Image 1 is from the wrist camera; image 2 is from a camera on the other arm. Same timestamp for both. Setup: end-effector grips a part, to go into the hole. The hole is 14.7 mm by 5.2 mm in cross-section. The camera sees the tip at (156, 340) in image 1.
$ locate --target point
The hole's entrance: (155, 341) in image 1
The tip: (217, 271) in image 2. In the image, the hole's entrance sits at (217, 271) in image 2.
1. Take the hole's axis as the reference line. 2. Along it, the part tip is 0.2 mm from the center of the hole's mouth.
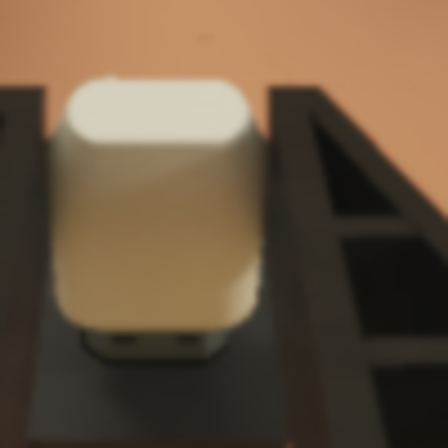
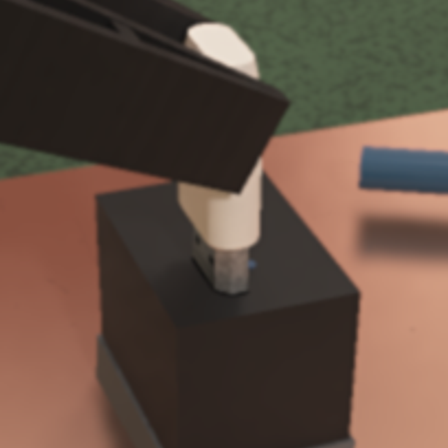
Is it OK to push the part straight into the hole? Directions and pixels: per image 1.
Yes. It's lined up and straight, so push it straight in.
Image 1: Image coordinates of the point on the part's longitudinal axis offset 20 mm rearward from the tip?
(156, 230)
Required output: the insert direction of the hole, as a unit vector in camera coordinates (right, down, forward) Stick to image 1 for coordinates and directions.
[0.00, 0.70, 0.71]
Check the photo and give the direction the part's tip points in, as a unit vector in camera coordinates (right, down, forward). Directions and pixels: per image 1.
[0.00, 0.70, 0.71]
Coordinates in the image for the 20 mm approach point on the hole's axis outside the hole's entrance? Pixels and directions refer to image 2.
(218, 157)
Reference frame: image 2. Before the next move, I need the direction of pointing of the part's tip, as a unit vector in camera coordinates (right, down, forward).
[-0.03, 0.79, 0.62]
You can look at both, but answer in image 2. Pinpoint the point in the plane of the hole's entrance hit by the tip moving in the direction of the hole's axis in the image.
(217, 272)
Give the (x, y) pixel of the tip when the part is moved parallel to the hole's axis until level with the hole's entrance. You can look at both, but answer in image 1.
(156, 341)
